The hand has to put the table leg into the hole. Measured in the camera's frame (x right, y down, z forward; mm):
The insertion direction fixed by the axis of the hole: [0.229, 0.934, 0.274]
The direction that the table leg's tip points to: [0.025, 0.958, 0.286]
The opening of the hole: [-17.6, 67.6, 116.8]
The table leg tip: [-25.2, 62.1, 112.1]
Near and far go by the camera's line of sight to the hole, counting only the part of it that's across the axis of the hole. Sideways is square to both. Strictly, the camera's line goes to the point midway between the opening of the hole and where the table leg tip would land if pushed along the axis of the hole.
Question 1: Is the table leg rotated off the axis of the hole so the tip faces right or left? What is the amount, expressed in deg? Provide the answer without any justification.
Left, 11°
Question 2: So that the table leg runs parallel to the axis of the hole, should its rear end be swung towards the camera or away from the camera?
Away
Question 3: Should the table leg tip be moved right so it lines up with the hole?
Yes
